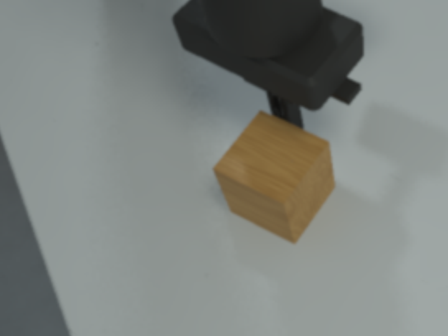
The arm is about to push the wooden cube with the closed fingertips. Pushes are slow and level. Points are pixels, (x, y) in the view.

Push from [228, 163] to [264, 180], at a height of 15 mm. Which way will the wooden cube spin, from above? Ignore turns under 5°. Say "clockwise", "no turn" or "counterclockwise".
no turn
